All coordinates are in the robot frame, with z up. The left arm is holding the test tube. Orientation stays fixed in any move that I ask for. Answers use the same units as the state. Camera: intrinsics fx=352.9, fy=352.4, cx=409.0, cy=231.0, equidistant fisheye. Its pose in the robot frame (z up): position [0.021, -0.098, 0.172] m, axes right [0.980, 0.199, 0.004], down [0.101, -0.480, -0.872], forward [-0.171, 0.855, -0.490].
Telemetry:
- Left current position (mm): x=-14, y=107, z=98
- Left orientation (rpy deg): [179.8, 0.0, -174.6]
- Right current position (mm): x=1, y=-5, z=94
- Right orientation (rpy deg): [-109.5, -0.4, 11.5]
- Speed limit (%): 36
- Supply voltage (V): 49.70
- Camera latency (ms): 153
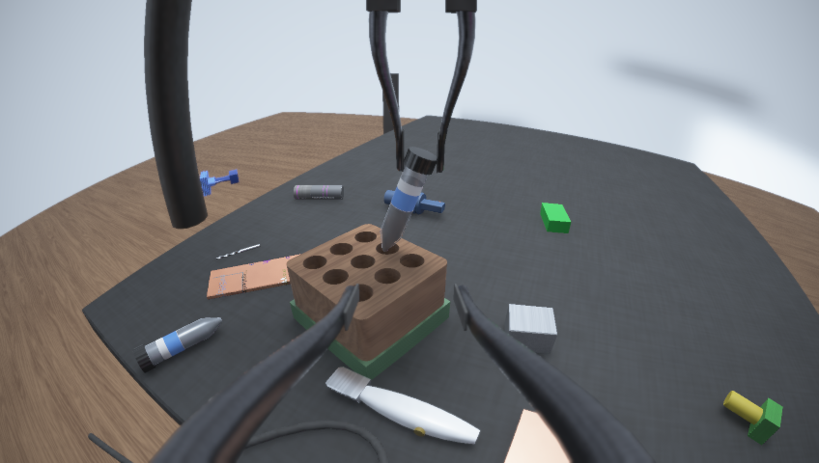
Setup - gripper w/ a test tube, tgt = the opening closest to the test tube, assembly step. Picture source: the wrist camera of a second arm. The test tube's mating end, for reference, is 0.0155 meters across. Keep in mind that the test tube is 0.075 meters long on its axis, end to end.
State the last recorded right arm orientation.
[-109.5, -0.4, 11.5]
